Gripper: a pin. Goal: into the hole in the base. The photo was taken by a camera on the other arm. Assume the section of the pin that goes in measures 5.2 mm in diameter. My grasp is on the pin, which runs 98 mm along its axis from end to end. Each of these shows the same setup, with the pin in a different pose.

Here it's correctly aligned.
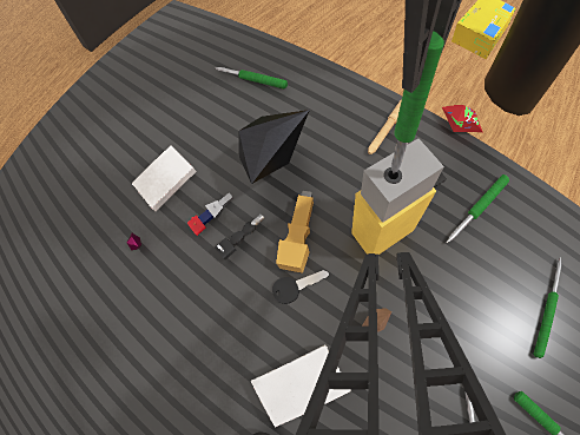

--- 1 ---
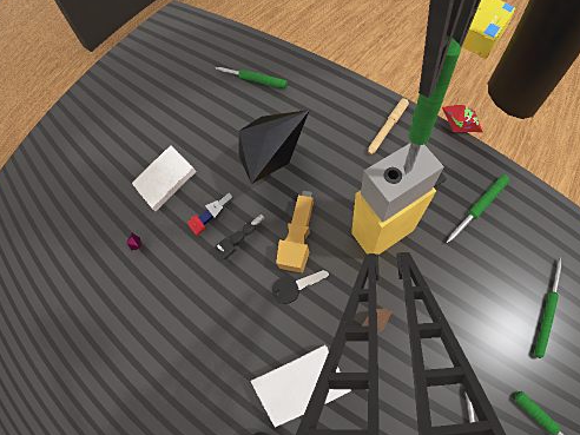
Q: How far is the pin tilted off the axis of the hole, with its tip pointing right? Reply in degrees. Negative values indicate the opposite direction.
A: +0.3
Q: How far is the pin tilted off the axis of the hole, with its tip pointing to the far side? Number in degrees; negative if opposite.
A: +0.9
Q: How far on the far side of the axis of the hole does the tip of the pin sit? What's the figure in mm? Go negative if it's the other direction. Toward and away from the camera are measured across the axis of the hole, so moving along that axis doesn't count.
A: +3.0
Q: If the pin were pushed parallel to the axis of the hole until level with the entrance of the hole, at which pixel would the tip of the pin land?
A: (405, 174)
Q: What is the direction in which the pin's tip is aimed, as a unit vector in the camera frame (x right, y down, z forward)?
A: [0.00, 0.38, 0.92]

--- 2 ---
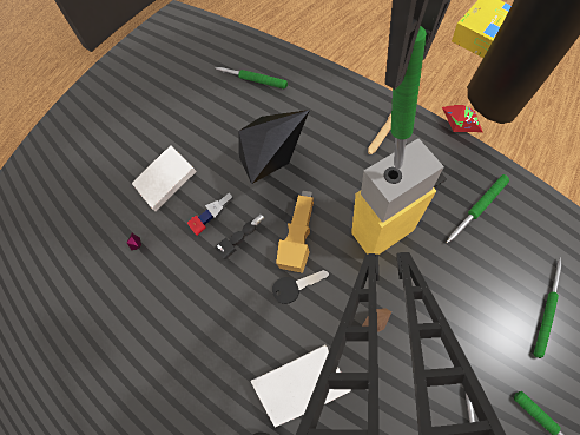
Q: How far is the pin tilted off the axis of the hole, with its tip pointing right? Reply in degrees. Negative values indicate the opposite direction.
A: +4.9
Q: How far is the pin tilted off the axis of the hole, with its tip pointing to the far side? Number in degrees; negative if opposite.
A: +2.9
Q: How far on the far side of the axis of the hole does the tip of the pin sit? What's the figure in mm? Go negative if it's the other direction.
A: -0.6
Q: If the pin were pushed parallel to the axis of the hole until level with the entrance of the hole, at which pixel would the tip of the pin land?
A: (395, 176)
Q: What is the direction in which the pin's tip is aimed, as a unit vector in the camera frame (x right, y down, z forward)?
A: [0.08, 0.37, 0.92]

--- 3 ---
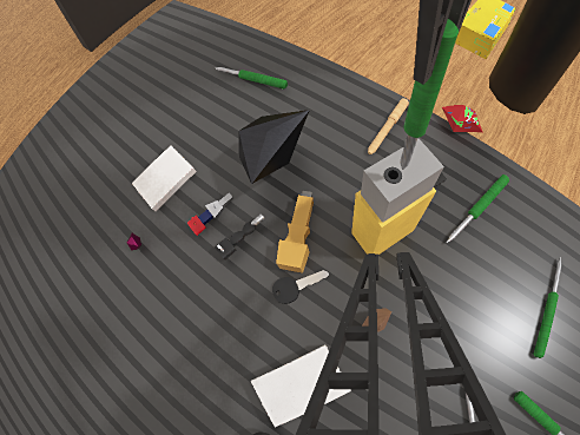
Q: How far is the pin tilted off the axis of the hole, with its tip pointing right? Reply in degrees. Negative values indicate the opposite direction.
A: +0.5
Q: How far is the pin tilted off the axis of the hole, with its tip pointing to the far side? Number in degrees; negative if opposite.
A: +1.3
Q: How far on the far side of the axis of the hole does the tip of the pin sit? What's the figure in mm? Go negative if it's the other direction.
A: -1.2
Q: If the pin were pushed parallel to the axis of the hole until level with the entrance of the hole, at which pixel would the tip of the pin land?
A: (399, 178)
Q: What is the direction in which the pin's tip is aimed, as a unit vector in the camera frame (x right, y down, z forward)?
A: [0.00, 0.38, 0.93]

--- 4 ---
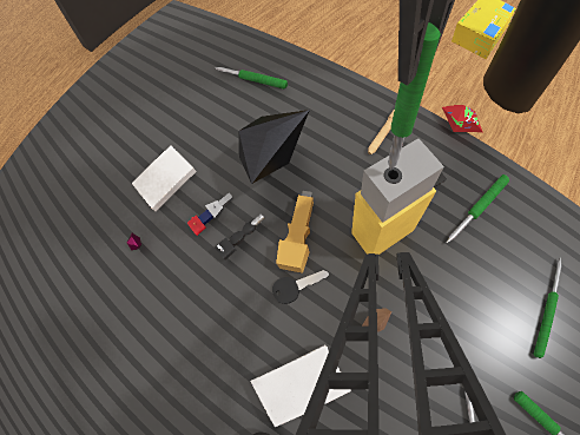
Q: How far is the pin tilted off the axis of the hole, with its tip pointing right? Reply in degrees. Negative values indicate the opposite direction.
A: -0.1
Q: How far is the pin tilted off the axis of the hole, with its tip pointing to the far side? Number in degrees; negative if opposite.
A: 0.0
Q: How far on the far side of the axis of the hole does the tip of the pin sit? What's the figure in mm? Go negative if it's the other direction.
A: +0.2
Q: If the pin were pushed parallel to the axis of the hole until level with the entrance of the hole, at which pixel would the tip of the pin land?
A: (389, 173)
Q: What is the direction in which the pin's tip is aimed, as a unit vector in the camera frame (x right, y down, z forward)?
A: [-0.01, 0.39, 0.92]

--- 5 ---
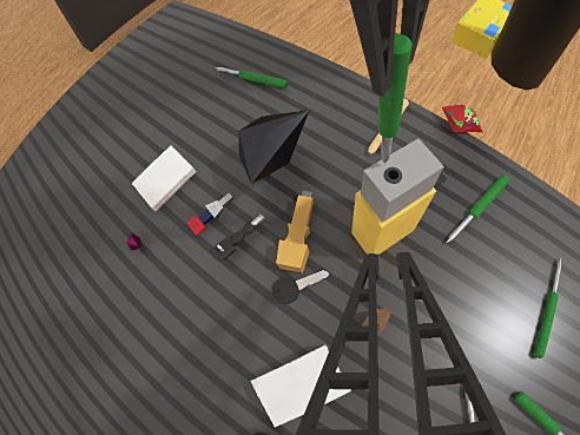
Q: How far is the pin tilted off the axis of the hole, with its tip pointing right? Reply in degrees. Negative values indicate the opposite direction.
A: +2.5
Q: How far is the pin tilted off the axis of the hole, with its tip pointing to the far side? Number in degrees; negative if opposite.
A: +6.3
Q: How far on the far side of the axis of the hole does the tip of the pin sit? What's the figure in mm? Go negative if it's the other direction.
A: +5.2
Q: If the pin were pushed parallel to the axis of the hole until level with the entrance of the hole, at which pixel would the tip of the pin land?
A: (384, 164)
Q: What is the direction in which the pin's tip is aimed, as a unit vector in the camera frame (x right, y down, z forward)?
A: [0.06, 0.31, 0.95]

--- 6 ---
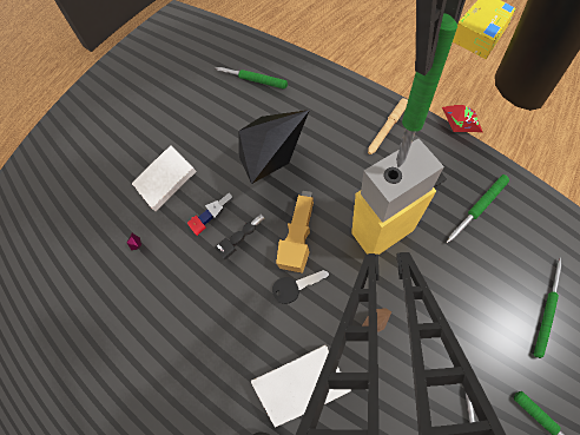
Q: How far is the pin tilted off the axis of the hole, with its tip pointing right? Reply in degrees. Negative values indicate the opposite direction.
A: -1.0
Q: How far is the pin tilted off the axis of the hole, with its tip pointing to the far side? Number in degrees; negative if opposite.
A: -3.2
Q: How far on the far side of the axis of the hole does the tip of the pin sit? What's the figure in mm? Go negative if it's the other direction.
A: +2.3
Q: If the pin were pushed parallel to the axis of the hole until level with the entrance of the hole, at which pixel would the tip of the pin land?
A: (396, 172)
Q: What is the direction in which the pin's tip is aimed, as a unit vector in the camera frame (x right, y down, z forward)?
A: [-0.05, 0.44, 0.90]

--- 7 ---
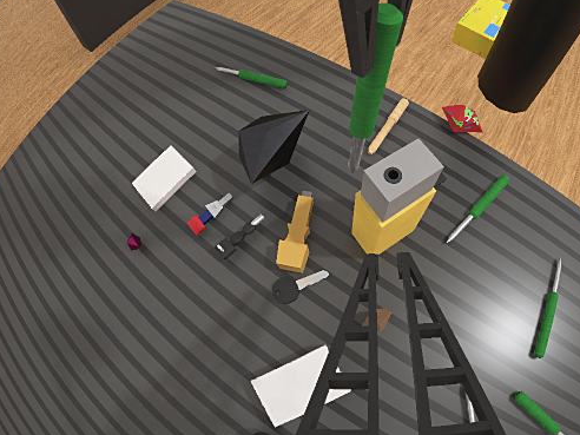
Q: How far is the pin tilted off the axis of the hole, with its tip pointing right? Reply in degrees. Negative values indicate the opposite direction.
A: -3.9
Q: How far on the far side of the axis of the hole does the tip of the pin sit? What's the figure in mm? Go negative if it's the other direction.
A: -14.4
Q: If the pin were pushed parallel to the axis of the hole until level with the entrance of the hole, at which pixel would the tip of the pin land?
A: (350, 189)
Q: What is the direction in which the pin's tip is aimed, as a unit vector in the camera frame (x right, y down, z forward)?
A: [-0.08, 0.39, 0.92]
